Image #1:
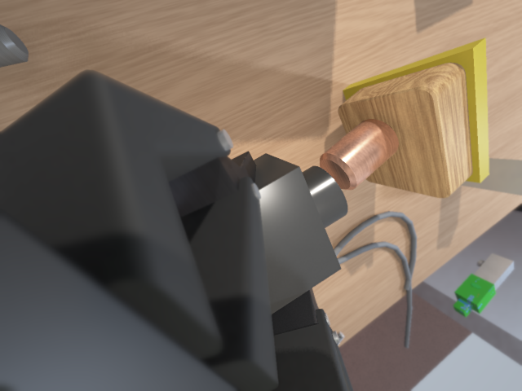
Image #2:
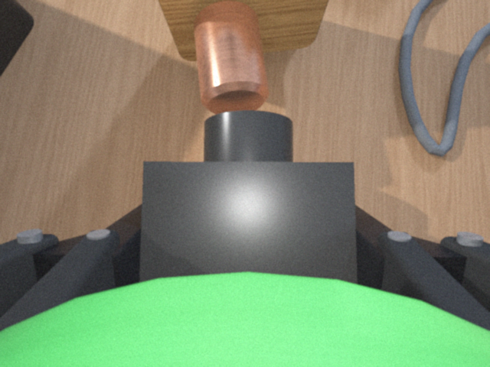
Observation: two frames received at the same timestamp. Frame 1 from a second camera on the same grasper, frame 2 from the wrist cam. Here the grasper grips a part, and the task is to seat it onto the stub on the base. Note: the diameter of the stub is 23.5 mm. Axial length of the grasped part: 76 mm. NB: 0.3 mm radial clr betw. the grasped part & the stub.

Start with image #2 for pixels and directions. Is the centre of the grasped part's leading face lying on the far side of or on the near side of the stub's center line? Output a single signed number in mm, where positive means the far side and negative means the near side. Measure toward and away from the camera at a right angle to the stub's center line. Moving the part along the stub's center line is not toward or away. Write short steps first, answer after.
Image #2: leading end at x=248, y=124, stub at x=235, y=104
Image #1: leading end at x=327, y=191, stub at x=334, y=174
Let g be the gap along the axis, d the offset away from image #2's camera, and s the offset to the right in image #2
s ≈ 3.4 mm
In image #2 it looks 6.8 mm out along the axis: 0.9 g + 0.43 d - 0.01 s = 6.8
In image #1 it looks 3.9 mm across the axis (down is positive): -0.55 d + 0.83 s = 3.9
Solving: g = 8.5 mm, d = -2.0 mm
Answer: -2.0
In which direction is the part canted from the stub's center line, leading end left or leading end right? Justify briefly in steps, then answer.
Leading end at x=248, y=124
30 mm back along its center line: x=248, y=215
If it were straight, that would be at x=259, y=214
The difference has a component of 11.9 px left
At about 3.14 px/mm, that's 11.9 / 3.14 = 3.8 mm
Its tail end leans asin(3.8 / 30) = 7° that way, so its leading end points right
Answer: right
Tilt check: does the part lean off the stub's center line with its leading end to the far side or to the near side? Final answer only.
near side
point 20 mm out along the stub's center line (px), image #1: x=304, y=199
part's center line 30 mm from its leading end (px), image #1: x=276, y=222
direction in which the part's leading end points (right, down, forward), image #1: [0.86, -0.51, 0.07]
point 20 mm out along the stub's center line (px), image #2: x=242, y=160
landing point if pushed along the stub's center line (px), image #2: x=245, y=100
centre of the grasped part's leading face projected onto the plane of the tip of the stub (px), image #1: x=339, y=180
